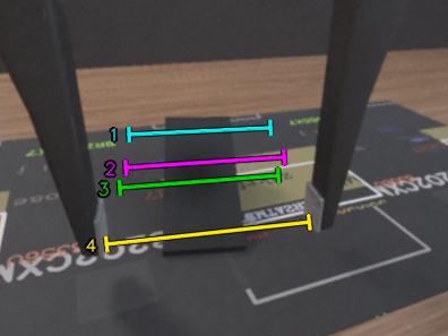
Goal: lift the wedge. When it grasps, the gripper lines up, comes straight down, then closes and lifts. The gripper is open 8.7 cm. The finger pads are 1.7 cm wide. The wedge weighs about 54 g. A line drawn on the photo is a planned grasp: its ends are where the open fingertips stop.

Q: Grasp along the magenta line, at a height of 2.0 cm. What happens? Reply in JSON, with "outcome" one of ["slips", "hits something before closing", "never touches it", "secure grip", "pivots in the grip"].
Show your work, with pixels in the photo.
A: Open fingertips: (125, 167) and (284, 157)
Way in: clear.
The fingers overlap it by 1.2 cm from their tips.
Width at the pads: 3.7 cm
Once gripped, the pads press on it head-on.
Weight: about 54 g
Center of mass: (200, 176), 0.4 cm horizontally from the middle of where it's gripped
The pads can hold that.
Answer: {"outcome": "secure grip"}
